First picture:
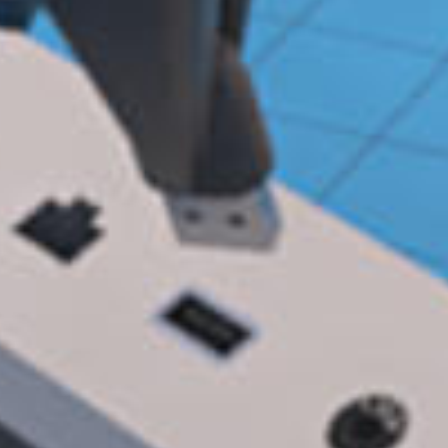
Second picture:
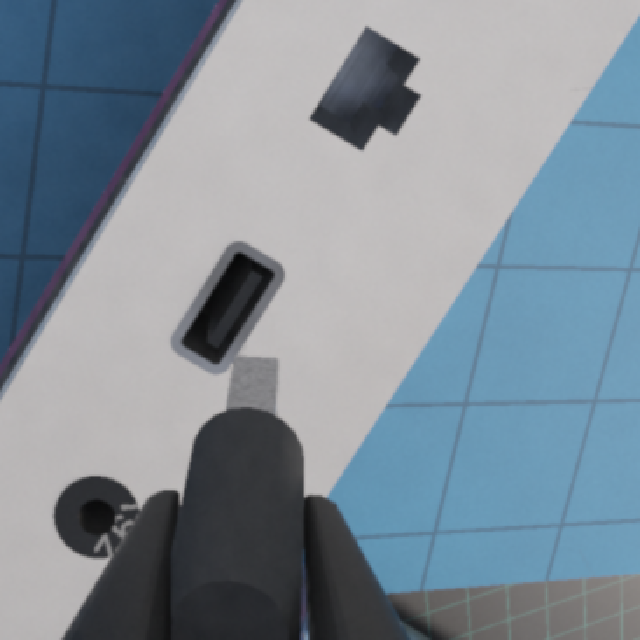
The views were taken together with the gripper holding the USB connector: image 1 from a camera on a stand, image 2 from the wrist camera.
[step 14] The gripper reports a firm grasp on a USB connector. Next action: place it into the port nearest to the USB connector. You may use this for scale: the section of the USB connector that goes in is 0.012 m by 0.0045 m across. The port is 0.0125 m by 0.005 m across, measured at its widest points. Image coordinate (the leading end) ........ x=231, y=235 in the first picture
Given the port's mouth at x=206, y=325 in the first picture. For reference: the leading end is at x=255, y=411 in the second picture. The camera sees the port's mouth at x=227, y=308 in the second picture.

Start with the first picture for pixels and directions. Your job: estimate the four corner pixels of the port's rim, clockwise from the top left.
x=157, y=317, x=187, y=290, x=255, y=333, x=224, y=361

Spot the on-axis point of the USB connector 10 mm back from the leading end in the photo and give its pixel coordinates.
x=212, y=178

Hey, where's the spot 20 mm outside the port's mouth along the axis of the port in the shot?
x=157, y=205

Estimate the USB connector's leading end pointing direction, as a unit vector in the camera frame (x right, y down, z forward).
[0.19, 0.78, 0.60]

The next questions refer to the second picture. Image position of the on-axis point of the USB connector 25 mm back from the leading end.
x=235, y=598

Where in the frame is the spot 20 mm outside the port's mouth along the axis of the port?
x=221, y=392

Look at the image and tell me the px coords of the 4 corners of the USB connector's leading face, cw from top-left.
x=233, y=354, x=279, y=356, x=276, y=467, x=231, y=464

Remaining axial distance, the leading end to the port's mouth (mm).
11.8 mm

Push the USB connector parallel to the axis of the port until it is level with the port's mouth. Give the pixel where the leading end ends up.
x=255, y=359

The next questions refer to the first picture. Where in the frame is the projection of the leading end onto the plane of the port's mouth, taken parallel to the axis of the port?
x=259, y=306

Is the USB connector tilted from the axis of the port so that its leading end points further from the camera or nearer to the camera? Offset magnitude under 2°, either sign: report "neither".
further

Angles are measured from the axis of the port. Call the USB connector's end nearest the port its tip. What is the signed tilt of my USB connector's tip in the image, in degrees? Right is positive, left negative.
-2°

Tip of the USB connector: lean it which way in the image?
Right

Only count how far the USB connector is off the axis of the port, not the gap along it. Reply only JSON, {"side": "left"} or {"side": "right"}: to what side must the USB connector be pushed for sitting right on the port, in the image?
{"side": "left"}

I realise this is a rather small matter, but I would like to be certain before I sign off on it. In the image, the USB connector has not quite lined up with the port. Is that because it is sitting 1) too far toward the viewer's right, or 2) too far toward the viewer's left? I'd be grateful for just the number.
1

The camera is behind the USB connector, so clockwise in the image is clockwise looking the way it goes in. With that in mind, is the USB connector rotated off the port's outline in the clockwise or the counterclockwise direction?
It's rotated off in the counterclockwise direction.

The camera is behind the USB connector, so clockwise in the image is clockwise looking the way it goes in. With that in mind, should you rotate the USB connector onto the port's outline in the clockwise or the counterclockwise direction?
Rotate it in the clockwise direction.

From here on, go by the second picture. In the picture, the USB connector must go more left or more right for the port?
More left

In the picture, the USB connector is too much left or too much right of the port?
Too much right

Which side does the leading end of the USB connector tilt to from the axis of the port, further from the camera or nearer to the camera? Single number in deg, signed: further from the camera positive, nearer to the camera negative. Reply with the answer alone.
-5
